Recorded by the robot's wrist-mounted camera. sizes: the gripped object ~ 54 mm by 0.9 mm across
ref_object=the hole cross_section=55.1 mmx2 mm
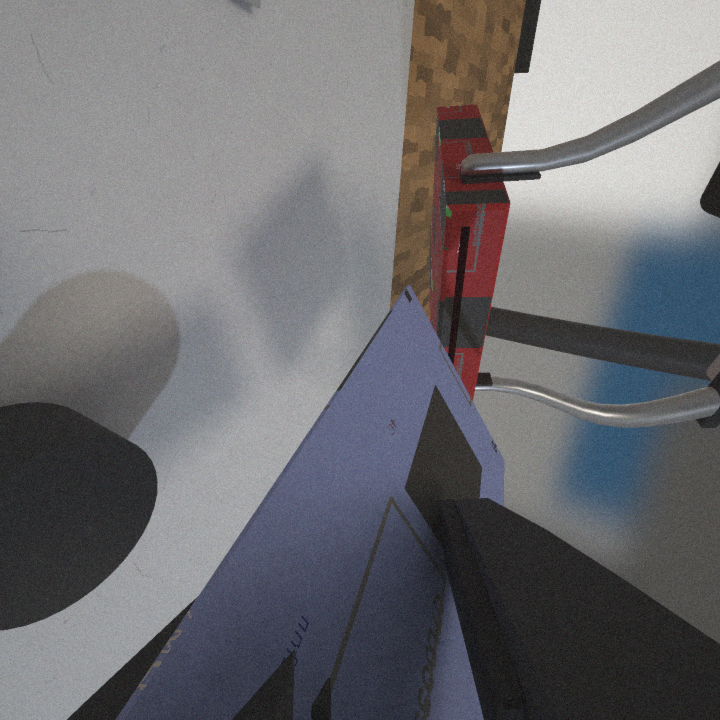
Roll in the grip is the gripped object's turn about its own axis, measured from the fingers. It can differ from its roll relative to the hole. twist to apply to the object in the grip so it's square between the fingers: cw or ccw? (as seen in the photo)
cw
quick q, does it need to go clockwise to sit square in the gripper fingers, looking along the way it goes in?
yes
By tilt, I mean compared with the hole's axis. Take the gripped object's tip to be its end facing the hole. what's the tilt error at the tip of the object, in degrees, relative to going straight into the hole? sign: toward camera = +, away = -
-19°
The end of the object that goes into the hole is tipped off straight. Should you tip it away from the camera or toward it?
toward
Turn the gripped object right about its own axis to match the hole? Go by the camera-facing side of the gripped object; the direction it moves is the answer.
Yes
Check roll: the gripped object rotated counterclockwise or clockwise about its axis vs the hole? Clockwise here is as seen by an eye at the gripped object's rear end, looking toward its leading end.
Counterclockwise
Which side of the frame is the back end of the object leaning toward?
Left
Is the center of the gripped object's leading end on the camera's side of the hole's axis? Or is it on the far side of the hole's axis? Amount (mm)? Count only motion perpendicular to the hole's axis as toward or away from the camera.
3.5 mm to the far side
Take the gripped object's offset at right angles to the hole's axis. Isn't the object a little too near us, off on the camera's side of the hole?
No
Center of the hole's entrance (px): (455, 319)
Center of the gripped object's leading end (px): (459, 379)
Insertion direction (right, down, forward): [0.10, -0.72, 0.68]
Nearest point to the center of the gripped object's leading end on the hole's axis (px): (459, 369)
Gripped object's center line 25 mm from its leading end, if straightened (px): (467, 470)
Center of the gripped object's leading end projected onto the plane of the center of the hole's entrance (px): (454, 329)
